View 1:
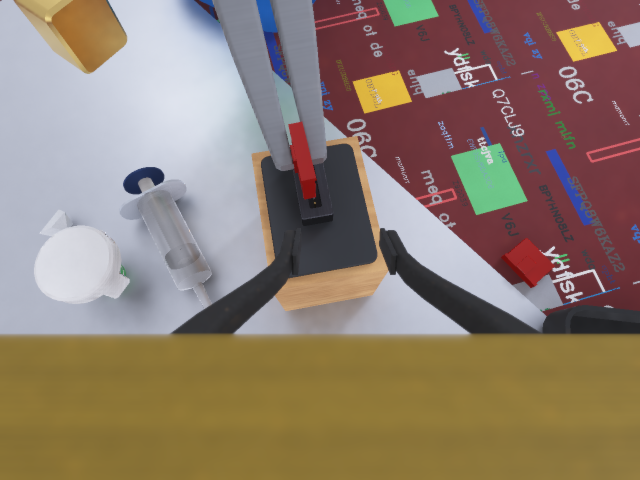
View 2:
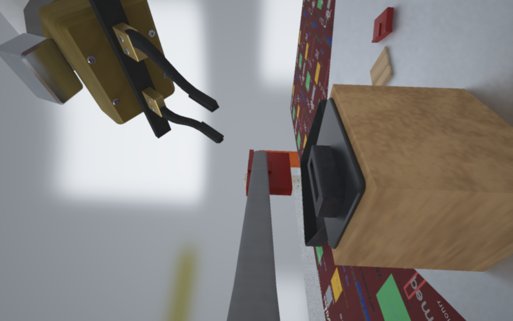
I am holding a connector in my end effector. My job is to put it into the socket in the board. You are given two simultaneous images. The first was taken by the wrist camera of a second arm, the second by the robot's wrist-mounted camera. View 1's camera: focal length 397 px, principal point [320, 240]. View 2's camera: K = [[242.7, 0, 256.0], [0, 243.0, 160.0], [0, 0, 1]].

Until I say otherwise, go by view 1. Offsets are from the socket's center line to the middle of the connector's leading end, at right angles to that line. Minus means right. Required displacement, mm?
-2.7 mm

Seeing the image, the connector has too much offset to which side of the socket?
The left

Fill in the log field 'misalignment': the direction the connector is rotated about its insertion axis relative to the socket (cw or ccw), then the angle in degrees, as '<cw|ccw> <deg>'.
ccw 2

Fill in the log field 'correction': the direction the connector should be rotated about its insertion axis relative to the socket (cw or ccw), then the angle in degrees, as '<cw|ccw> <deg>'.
cw 2
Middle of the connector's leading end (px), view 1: [304, 174]
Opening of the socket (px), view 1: [311, 183]
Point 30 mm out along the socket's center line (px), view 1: [308, 148]
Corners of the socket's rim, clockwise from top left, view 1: [301, 161], [312, 159], [322, 206], [309, 208]
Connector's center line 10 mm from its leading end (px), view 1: [303, 162]
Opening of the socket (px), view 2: [313, 178]
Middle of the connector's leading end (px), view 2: [290, 172]
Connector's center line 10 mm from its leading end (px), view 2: [267, 171]
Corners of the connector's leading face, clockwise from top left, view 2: [289, 152], [292, 188], [291, 196], [287, 160]
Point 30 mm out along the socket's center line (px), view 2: [247, 175]
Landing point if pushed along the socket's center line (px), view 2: [314, 173]
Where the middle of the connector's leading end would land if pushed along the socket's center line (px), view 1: [305, 185]
